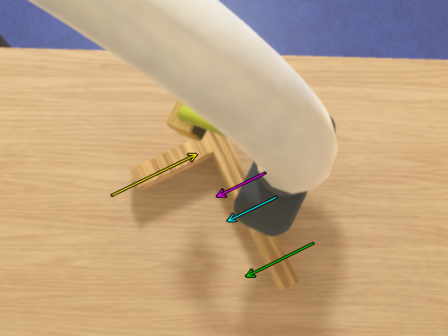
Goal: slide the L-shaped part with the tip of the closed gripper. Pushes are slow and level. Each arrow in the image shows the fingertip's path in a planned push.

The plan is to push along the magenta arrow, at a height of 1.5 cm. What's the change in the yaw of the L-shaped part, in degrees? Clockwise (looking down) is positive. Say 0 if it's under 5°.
0

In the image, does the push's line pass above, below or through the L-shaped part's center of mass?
Through it

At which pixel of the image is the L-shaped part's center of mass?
(225, 193)

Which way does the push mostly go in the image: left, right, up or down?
left

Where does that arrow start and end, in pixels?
From (265, 173) to (217, 196)
